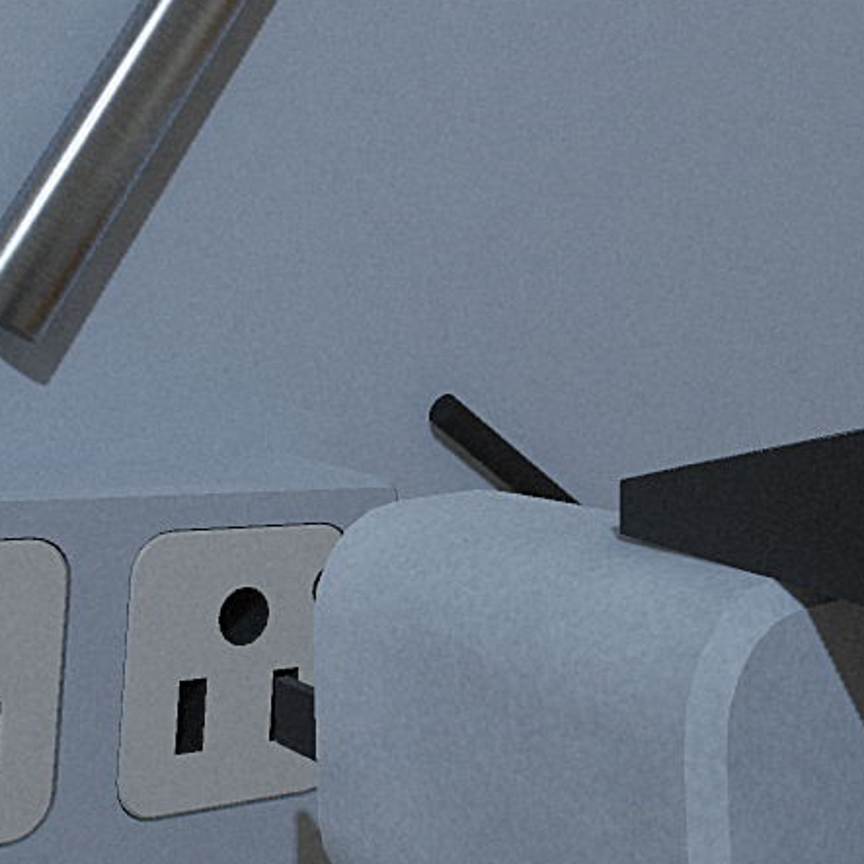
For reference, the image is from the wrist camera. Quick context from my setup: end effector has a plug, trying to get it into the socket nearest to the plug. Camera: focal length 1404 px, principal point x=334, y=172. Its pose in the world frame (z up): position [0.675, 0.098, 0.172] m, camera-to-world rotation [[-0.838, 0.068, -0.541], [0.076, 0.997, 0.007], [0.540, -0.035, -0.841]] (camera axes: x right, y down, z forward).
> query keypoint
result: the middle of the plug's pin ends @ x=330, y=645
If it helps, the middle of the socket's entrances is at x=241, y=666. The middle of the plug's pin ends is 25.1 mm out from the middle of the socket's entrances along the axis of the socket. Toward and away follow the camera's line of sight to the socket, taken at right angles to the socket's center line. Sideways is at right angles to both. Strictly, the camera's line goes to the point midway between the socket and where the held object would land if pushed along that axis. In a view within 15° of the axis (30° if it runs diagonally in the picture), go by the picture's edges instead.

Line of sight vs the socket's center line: 33.1 deg
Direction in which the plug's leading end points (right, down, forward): [-0.56, 0.07, 0.82]
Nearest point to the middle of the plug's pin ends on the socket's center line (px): x=356, y=728
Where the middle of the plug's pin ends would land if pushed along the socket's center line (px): x=217, y=593
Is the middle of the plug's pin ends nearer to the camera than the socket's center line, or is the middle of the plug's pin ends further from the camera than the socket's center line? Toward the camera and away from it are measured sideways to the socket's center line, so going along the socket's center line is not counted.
Nearer
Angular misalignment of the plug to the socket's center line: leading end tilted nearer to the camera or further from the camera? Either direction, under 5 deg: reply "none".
none
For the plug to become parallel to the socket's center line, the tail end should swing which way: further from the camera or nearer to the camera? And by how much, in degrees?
0.4 deg nearer
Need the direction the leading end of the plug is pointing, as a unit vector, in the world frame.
[0.03, 0.03, -1.00]
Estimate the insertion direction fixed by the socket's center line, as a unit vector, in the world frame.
[0.00, 0.00, -1.00]
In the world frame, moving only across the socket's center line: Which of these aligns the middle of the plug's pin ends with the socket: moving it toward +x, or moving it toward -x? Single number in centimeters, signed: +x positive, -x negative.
-0.24
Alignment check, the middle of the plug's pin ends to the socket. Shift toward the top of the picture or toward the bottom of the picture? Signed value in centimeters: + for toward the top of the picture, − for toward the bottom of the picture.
-0.62
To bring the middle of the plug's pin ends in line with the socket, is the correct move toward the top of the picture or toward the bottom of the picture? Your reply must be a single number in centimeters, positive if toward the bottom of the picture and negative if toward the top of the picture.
0.62
